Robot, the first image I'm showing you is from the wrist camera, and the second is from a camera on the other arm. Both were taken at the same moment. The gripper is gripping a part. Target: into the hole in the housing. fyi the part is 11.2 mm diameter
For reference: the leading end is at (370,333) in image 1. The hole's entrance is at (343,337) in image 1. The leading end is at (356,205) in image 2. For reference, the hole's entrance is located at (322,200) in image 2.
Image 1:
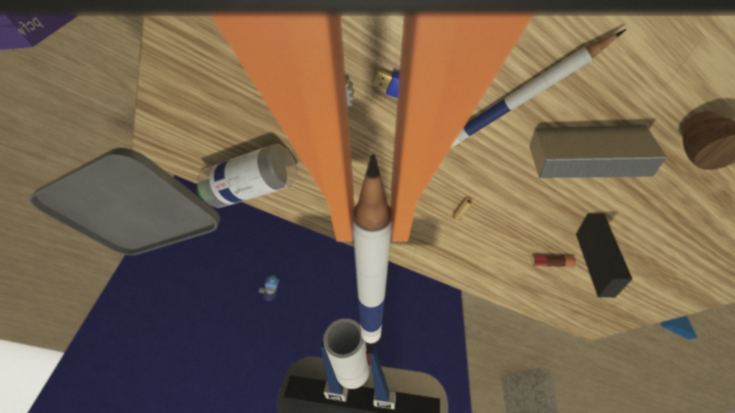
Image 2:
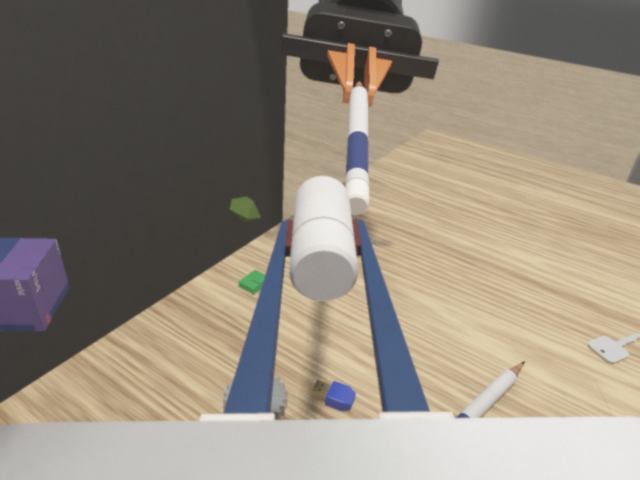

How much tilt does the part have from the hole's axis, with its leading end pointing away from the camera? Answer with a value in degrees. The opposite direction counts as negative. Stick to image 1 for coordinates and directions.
9

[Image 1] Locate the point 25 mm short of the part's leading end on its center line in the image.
(371,320)

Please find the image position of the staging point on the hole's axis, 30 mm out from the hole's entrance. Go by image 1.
(337,314)

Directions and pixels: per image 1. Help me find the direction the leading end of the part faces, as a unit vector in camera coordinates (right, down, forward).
[-0.01, 0.56, 0.83]

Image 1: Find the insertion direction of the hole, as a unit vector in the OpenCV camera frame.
[0.05, 0.67, 0.74]

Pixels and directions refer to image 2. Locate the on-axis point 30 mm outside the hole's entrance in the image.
(321,173)

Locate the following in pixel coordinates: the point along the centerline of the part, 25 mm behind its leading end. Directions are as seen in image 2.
(357,176)

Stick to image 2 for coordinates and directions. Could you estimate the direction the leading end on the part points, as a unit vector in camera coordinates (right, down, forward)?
[-0.07, 0.62, -0.78]

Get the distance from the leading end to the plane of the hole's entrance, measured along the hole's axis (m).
0.0023 m

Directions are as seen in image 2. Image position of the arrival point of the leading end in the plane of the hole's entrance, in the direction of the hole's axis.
(356,208)

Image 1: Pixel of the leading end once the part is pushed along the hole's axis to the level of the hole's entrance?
(371,334)
